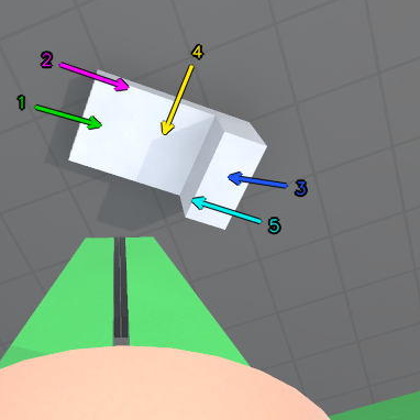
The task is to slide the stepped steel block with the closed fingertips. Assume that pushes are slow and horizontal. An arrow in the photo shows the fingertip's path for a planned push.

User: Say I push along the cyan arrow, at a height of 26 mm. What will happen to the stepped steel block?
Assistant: It slides, and turns clockwise by about 25° (seen from above).
